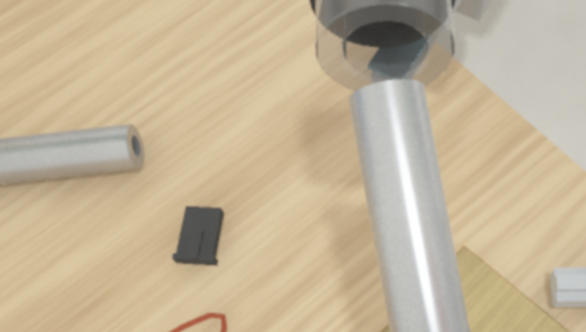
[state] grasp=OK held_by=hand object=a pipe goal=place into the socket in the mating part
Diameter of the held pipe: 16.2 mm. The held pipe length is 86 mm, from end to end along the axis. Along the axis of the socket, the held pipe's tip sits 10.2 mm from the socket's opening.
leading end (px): (386, 94)
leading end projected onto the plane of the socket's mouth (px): (384, 54)
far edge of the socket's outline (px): (386, 80)
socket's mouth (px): (385, 54)
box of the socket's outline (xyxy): [343, 24, 427, 80]
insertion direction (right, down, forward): [-0.05, -0.93, 0.35]

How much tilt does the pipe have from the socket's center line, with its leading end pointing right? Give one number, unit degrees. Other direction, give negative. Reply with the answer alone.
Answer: -8

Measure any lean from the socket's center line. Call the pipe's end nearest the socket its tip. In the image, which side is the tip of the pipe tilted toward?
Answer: Left
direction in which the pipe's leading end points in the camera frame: [-0.18, -0.98, 0.05]
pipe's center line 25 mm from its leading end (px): (407, 211)

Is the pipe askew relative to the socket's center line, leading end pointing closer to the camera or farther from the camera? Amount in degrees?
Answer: 18° closer
